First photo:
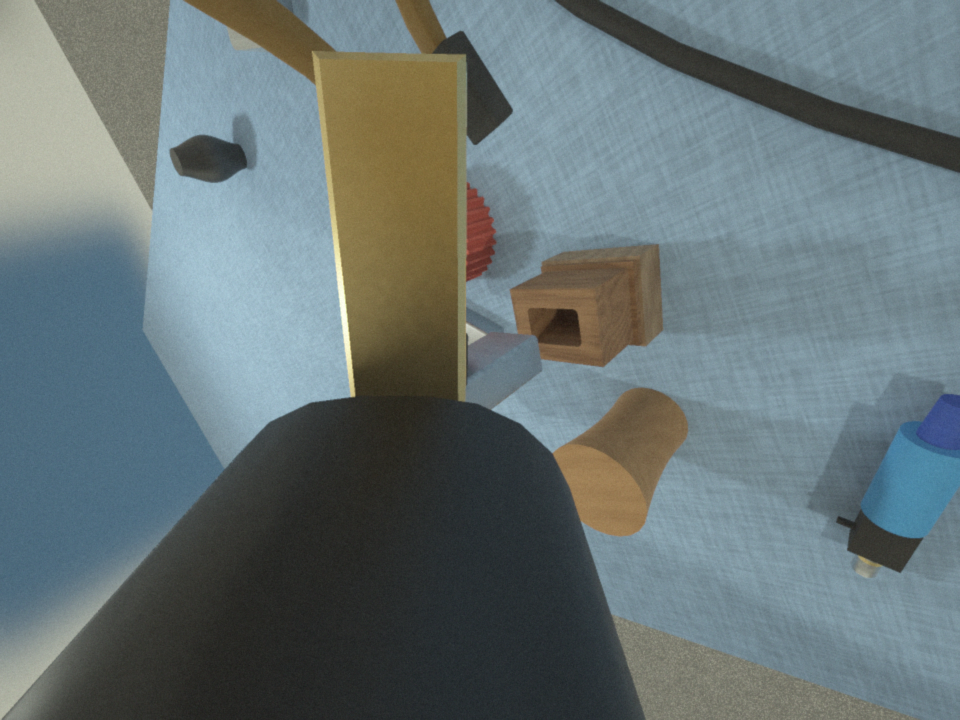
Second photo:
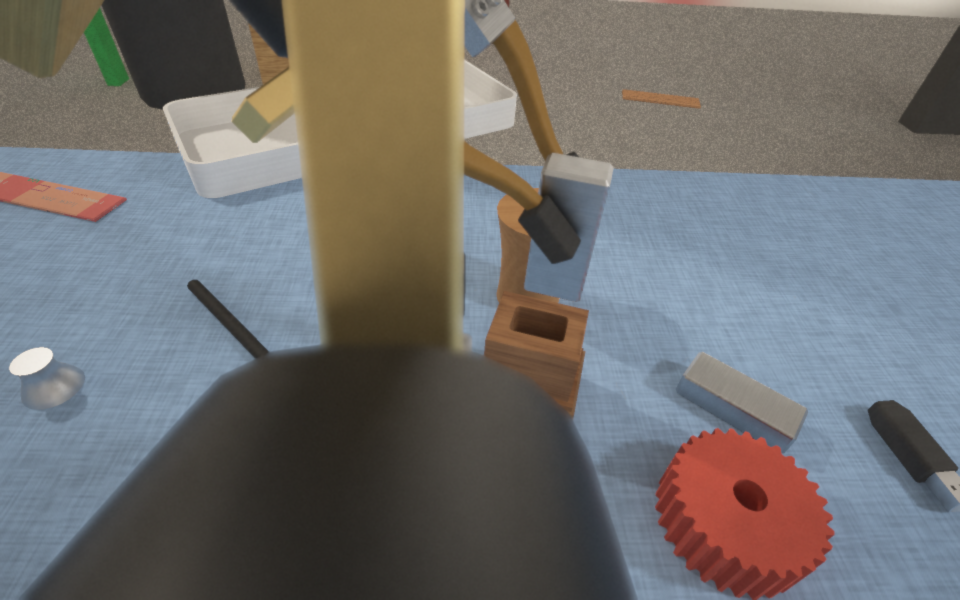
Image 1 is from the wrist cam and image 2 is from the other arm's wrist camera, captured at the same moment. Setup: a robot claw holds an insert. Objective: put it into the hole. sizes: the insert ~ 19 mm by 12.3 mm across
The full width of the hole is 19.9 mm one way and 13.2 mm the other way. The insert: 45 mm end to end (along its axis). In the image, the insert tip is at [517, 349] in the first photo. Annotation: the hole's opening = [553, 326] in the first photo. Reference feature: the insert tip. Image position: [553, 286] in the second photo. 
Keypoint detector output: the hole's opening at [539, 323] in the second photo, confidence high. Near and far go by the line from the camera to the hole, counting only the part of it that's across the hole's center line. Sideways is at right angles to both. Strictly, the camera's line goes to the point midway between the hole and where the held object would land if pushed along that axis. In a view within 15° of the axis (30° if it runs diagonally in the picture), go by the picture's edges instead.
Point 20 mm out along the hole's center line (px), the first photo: [518, 350]
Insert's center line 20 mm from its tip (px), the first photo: [475, 377]
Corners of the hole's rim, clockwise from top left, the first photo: [526, 307], [577, 309], [582, 347], [532, 342]
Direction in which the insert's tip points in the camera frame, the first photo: [0.66, -0.41, 0.63]
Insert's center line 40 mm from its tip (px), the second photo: [575, 182]
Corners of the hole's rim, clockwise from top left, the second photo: [516, 305], [569, 317], [563, 343], [508, 329]
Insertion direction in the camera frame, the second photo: [-0.05, 0.72, 0.69]
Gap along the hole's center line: 17.5 mm
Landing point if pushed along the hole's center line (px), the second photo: [546, 322]
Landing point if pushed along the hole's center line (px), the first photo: [547, 329]

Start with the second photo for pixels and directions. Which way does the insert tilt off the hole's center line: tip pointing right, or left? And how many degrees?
Left, 0.1°

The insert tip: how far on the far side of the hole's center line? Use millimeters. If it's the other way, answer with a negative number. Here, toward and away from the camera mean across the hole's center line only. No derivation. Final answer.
1.1

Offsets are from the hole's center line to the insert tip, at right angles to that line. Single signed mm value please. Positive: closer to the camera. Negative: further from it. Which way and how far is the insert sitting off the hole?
-1.1

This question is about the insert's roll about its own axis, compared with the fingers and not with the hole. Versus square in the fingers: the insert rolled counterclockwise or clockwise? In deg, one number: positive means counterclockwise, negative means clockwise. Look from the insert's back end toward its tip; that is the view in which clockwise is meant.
9.7
